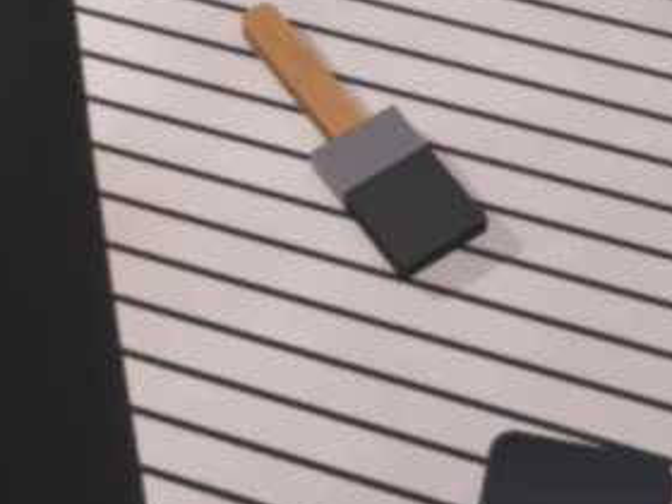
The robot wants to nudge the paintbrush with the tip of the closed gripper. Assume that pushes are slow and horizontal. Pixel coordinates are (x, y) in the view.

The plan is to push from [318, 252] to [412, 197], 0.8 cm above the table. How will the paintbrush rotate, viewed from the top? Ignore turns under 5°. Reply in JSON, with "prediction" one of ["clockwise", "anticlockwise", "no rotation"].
{"prediction": "anticlockwise"}
